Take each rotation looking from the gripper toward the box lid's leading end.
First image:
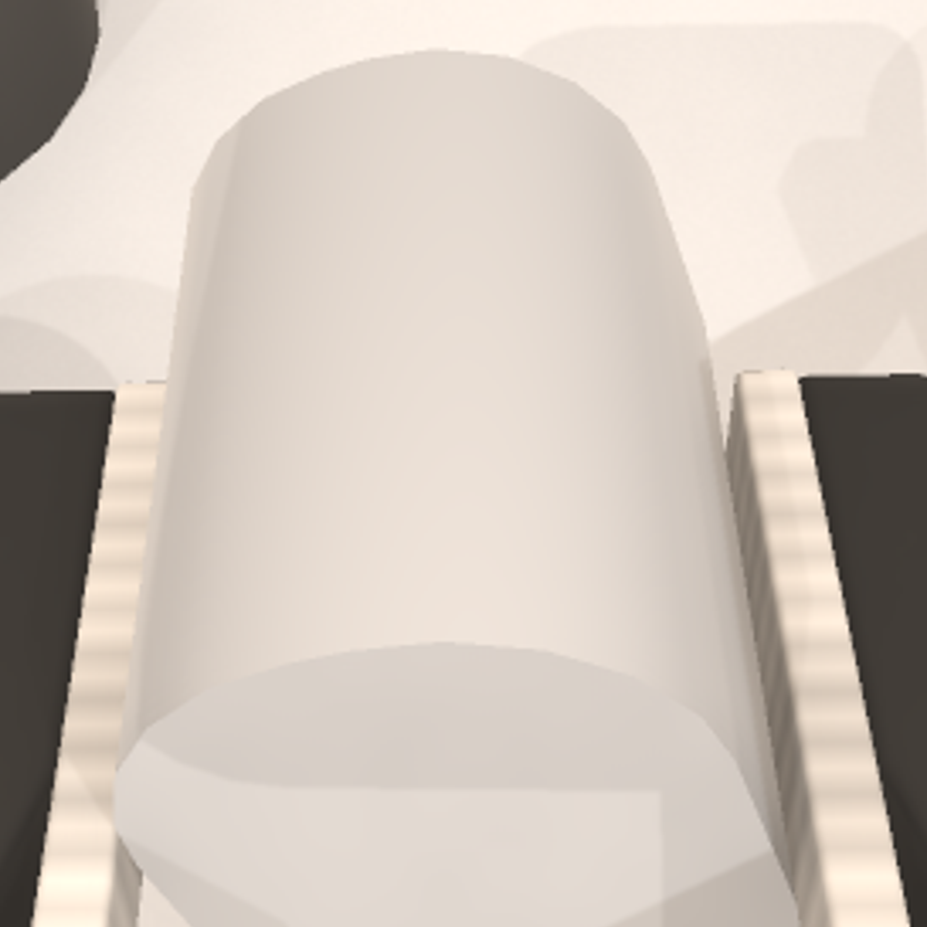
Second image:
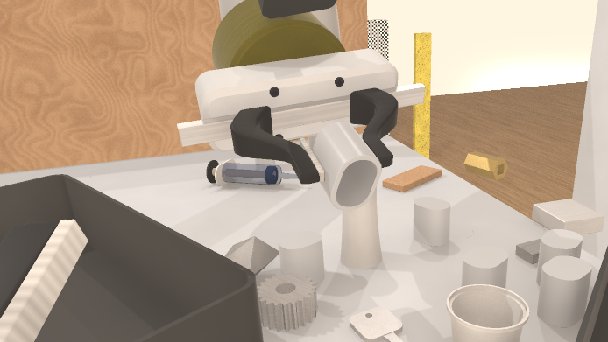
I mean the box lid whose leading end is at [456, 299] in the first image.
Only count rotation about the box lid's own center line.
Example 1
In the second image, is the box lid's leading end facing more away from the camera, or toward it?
toward
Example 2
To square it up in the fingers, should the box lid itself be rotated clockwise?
yes
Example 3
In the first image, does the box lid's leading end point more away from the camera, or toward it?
away
